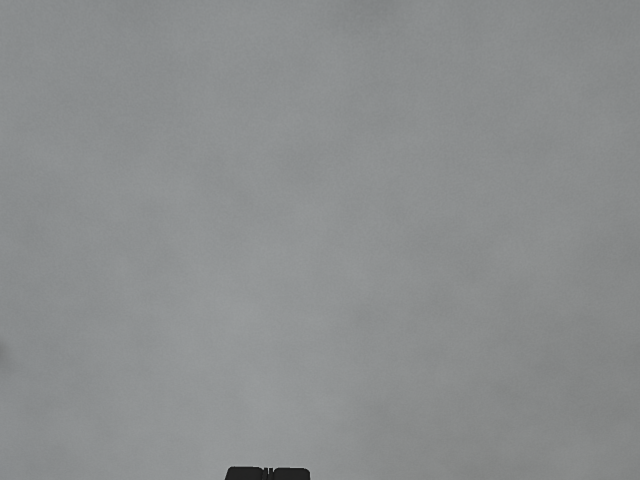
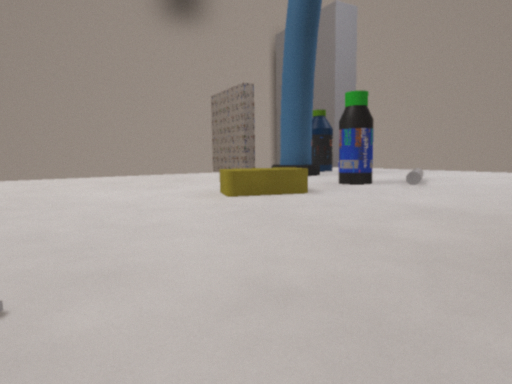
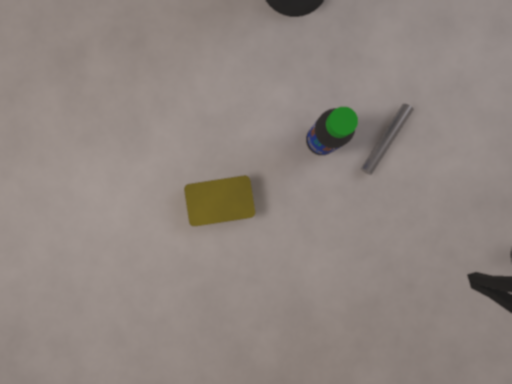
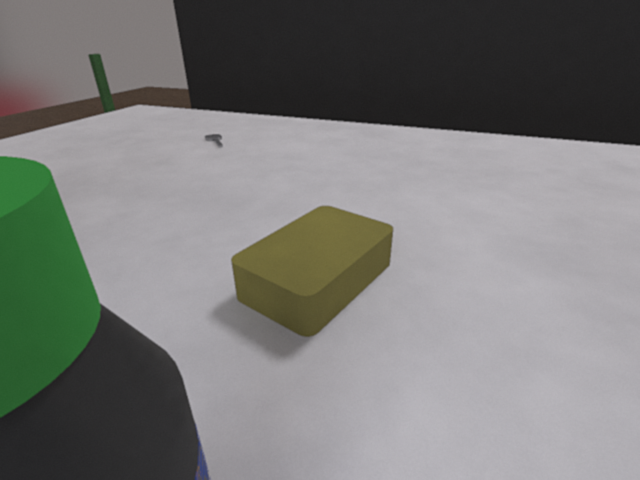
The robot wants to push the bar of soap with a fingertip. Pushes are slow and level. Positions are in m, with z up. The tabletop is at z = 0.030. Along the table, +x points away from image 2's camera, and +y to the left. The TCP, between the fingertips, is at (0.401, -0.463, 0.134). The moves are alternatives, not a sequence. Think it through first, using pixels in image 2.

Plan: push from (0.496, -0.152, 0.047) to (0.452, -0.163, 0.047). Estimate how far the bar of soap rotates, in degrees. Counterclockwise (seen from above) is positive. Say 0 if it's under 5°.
Center of mass: (262, 180)
Path: (223, 174) to (230, 176)
Looking along the push, its line passes 0.032 m right of the center of mass.
Pushing on the right turns it counterclockwise.
Answer: 26

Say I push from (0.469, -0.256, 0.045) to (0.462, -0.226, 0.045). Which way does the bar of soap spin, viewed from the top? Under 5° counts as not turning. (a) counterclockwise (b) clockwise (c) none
Center of mass: (262, 180)
Path: (318, 176) to (291, 177)
The line of the push goes through the center of mass.
That leaves almost no lever to turn it.
Answer: c

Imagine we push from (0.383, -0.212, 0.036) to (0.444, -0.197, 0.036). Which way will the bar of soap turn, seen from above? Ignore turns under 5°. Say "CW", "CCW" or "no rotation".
Center of mass: (262, 180)
Path: (284, 194) to (263, 187)
Looking along the push, its line passes 0.001 m left of the center of mass.
That leaves almost no lever to turn it.
Answer: no rotation

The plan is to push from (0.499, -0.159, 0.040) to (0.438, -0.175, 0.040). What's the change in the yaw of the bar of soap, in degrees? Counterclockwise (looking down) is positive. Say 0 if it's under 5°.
Center of mass: (262, 180)
Path: (230, 179) to (241, 184)
Looking along the push, its line passes 0.024 m right of the center of mass.
Pushing on the right turns it counterclockwise.
Answer: 43

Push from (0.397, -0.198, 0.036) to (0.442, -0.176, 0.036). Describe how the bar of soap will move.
Center of mass: (262, 180)
Path: (267, 193) to (242, 188)
Looking along the push, its line passes 0.023 m left of the center of mass.
Pushing on the left turns it clockwise.
Answer: It slides, and turns clockwise by about 30° (seen from above).
